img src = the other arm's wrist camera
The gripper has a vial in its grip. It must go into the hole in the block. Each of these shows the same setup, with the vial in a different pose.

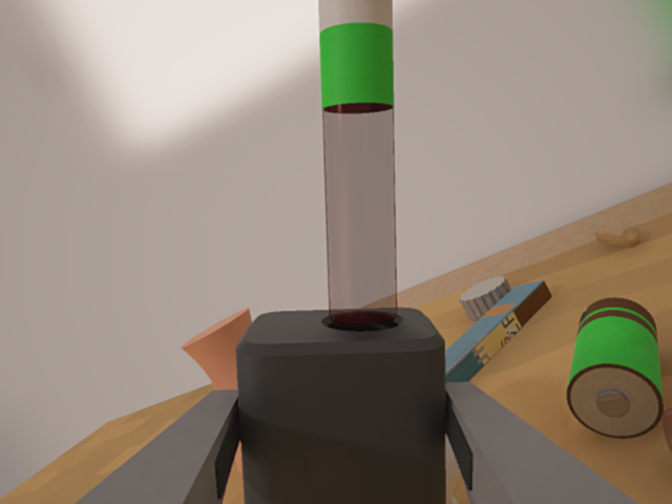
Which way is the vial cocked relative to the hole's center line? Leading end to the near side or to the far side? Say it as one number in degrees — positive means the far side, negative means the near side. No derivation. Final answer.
0
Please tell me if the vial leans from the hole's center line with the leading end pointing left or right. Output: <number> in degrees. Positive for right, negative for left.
0
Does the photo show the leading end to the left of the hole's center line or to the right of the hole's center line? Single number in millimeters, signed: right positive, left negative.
0.1
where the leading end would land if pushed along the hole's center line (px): (363, 320)
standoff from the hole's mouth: 0.1 mm

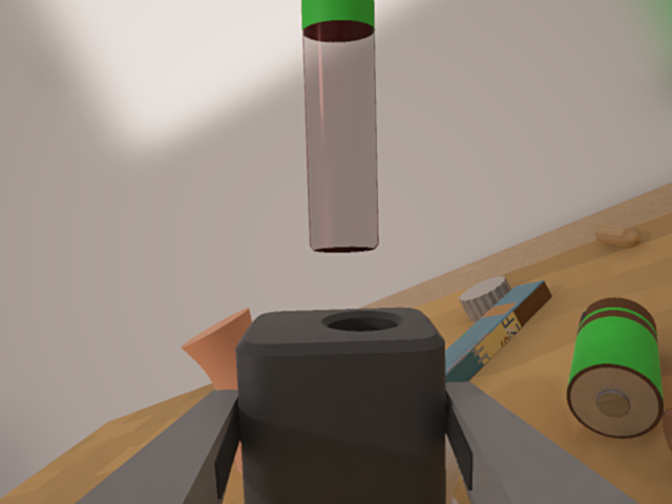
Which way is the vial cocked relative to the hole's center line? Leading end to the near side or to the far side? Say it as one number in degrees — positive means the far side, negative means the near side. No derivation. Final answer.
0
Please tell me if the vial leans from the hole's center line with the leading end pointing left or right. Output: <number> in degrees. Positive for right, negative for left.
0
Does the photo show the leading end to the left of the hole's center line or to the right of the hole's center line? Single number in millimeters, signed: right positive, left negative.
-3.3
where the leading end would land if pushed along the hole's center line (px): (346, 320)
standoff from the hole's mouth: 14.4 mm

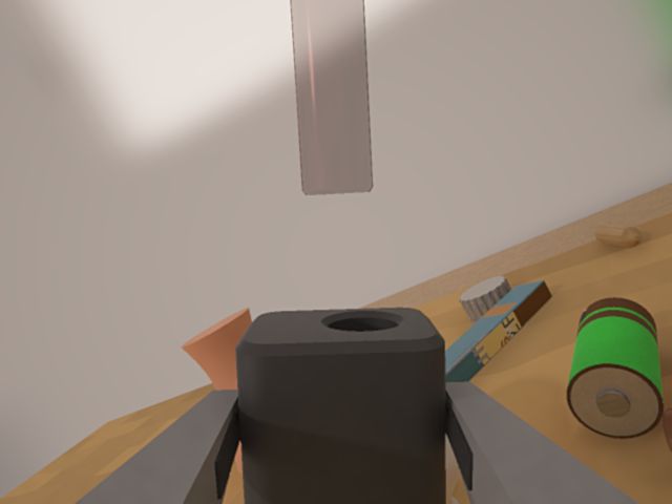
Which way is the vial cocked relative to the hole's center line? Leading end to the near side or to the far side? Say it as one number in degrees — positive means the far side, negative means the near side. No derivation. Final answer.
0
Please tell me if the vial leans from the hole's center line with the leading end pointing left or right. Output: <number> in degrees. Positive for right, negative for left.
1
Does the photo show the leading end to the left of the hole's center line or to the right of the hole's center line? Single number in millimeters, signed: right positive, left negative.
-4.2
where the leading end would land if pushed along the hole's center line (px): (341, 322)
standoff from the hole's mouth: 25.5 mm

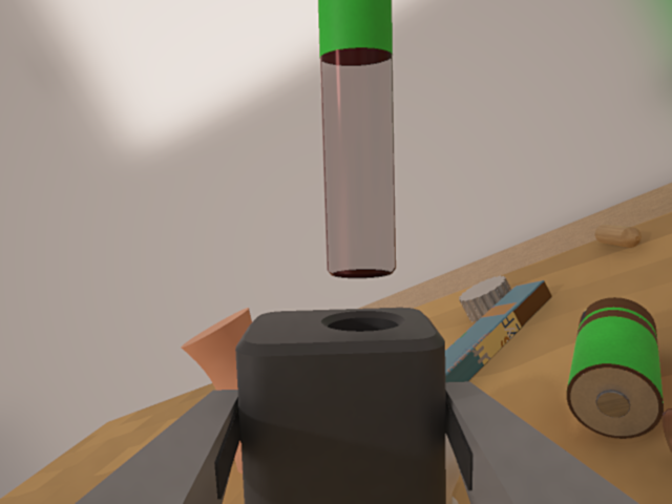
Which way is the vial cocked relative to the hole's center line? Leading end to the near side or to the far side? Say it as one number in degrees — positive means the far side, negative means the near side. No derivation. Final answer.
0
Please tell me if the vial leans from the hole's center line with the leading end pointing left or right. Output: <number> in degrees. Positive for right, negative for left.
0
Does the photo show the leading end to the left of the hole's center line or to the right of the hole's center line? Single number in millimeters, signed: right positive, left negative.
0.0
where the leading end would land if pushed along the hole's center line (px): (362, 320)
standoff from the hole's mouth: 9.6 mm

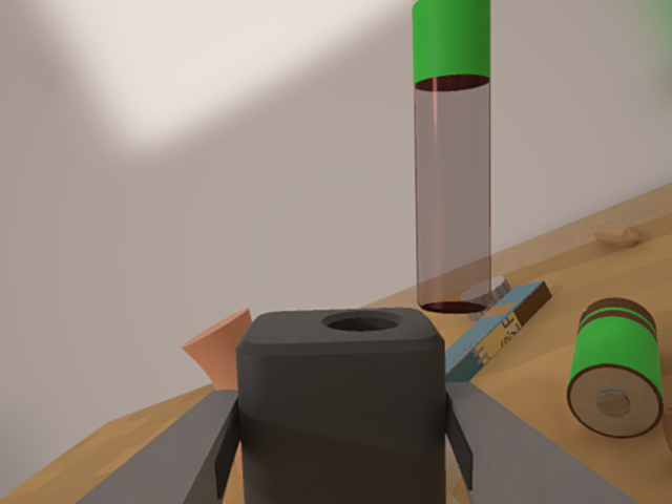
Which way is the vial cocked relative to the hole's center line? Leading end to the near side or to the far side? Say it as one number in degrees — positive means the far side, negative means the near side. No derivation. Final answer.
-2
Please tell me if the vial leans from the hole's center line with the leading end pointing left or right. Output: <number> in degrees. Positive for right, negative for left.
0
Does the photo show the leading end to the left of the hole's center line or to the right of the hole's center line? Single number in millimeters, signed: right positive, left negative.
17.7
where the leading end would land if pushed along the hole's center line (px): (453, 324)
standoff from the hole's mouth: 3.4 mm

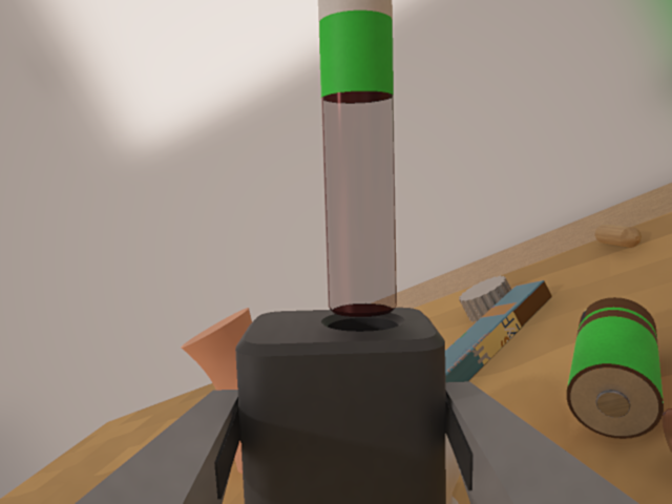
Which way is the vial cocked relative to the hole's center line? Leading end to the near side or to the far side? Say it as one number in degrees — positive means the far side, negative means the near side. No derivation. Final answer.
0
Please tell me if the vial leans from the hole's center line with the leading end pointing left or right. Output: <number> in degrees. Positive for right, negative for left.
0
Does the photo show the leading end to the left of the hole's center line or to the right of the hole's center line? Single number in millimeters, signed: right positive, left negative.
0.0
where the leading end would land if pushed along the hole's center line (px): (362, 320)
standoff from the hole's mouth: 2.2 mm

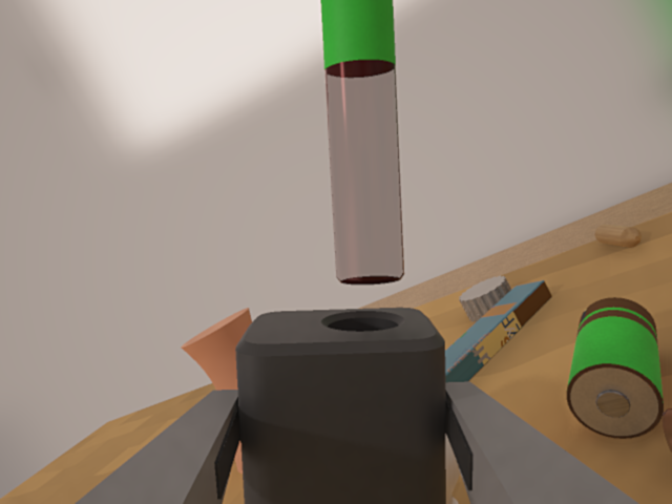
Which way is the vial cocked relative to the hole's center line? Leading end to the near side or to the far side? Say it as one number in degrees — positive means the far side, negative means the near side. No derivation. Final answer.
-1
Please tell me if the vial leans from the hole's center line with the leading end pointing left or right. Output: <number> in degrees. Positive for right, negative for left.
1
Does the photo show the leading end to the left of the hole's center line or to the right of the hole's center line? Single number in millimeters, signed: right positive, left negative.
1.7
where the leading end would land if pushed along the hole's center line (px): (371, 318)
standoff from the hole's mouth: 7.9 mm

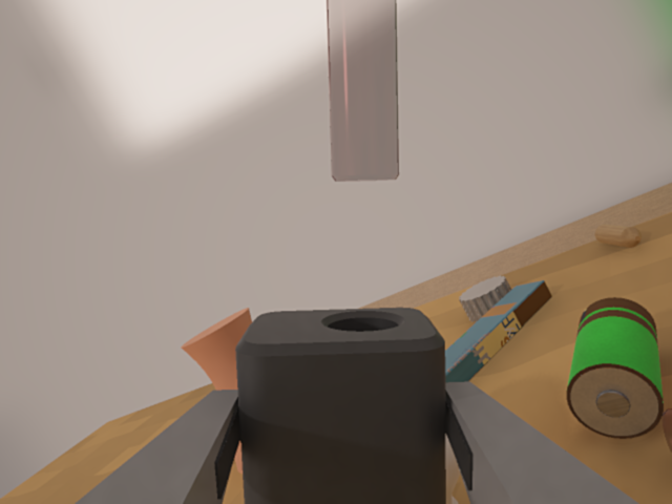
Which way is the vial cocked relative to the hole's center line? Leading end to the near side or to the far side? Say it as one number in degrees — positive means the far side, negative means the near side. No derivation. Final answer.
0
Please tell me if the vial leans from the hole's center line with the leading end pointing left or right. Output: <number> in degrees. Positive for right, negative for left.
0
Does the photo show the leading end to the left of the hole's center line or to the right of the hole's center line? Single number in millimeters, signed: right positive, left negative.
1.2
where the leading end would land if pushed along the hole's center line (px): (368, 314)
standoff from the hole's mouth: 28.0 mm
